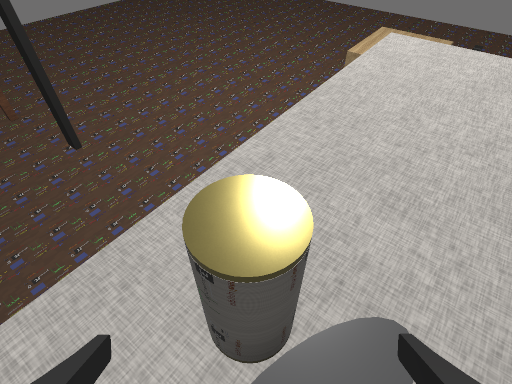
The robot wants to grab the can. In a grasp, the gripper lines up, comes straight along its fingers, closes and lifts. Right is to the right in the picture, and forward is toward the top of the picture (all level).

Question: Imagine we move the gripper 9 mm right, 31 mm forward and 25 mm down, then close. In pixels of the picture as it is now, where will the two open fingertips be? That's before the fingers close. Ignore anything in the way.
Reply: (169, 293) and (377, 292)

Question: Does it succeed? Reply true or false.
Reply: false

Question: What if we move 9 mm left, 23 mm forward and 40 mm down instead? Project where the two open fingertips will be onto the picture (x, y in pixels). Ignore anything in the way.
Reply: (137, 324) and (337, 323)

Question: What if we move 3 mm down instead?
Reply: (114, 349) and (395, 348)

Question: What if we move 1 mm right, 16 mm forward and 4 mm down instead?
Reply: (130, 306) and (382, 305)
